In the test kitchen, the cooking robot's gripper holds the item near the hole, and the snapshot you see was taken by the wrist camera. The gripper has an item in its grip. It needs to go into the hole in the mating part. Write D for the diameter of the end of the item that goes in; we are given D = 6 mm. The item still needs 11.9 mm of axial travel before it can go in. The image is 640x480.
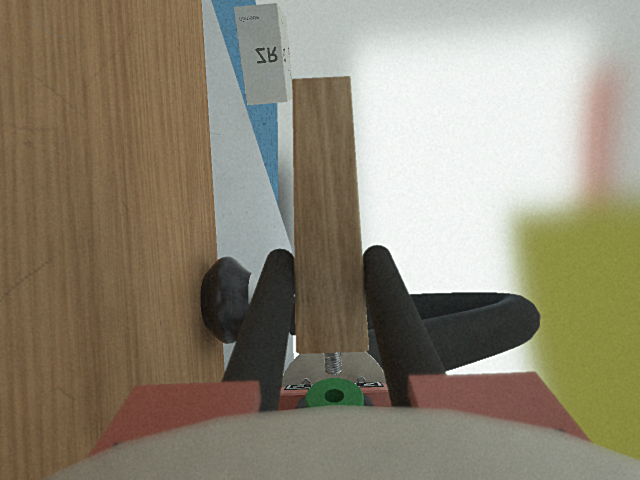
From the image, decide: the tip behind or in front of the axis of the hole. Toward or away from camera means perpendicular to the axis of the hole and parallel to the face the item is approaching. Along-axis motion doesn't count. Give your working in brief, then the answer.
Tip at (333, 370), hole at (334, 395)
Gap along the axis ≈ 11.9 mm
Pushed straight in, it lands at (334, 398)
Its miss has a component of 3.2 px toward the viewer
Scale that way ≈ 1.95 px/mm
Offset = 3.2 / 1.95 = 1.6 mm
Final answer: In front
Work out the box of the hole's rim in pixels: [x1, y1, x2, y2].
[324, 389, 344, 402]
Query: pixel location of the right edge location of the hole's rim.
(344, 395)
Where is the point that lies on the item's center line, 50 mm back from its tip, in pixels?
(327, 230)
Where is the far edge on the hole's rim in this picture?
(334, 389)
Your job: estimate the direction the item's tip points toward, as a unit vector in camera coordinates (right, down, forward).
[0.04, 0.95, 0.32]
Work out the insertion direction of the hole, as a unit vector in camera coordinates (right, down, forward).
[0.04, 0.95, 0.32]
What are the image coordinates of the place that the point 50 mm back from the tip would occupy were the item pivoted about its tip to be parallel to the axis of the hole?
(327, 230)
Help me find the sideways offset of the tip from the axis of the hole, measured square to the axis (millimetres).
1.7 mm
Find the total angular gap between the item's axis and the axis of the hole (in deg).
0 degrees
